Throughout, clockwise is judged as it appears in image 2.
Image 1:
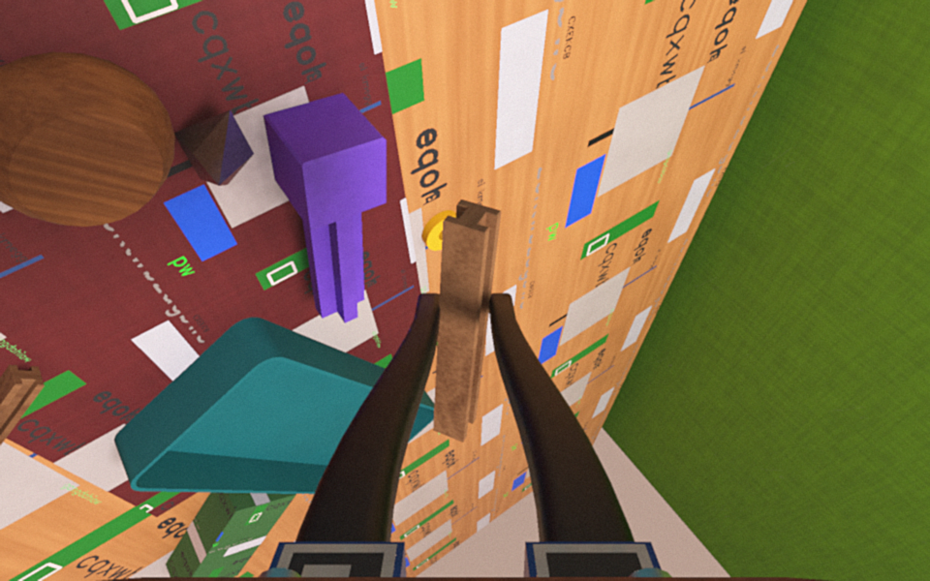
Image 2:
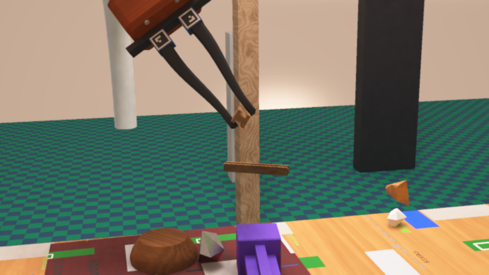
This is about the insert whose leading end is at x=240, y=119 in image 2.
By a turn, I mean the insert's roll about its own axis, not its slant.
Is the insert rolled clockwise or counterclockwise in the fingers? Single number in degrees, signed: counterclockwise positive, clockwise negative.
+23
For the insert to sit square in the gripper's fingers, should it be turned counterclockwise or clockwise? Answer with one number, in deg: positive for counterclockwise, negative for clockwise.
-23
